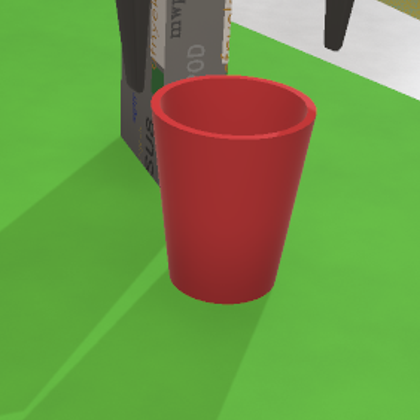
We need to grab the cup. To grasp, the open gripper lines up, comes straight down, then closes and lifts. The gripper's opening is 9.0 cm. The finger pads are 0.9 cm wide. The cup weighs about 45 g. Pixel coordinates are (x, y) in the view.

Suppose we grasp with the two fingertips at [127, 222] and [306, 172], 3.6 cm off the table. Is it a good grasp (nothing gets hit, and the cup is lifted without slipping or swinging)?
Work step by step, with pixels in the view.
Way in: clear.
The fingers overlap it by 4.2 cm from their tips.
Width at the pads: 6.3 cm
Once gripped, the pads press on it head-on.
Weight: about 45 g
Center of mass: [227, 197], 0.4 cm horizontally from the middle of where it's gripped
The pads can hold that.
Answer: Yes
